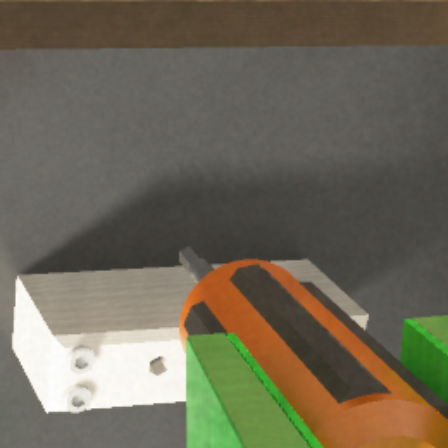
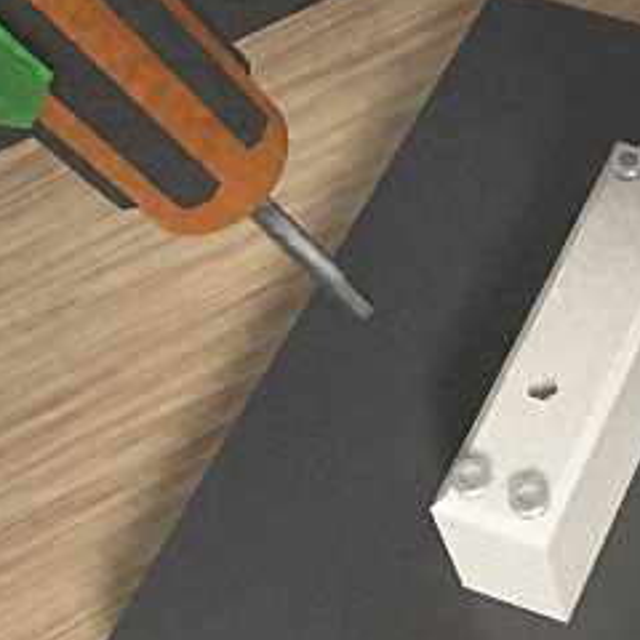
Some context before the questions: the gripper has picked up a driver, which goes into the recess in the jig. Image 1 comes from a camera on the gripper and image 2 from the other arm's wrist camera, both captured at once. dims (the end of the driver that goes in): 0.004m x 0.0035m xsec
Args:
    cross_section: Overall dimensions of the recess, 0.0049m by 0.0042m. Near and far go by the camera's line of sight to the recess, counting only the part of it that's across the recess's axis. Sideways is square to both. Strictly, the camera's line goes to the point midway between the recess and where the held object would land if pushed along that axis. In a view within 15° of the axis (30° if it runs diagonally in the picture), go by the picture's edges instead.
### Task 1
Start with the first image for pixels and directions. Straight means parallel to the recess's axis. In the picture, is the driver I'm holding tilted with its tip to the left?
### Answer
No
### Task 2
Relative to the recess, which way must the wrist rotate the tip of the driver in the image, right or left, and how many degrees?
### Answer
Left, 2 degrees
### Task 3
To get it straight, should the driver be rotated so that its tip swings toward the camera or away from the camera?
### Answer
Toward the camera
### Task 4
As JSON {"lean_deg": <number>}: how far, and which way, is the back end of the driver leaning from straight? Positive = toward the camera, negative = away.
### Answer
{"lean_deg": 14}
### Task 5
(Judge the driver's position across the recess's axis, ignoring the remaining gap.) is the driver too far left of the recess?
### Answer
no
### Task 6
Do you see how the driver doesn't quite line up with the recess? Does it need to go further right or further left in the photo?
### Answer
It needs to go further left.
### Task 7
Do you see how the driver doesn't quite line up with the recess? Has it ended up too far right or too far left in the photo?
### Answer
It's ended up too far right.
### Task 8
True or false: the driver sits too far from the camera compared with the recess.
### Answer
False
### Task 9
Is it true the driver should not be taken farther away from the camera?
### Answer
No
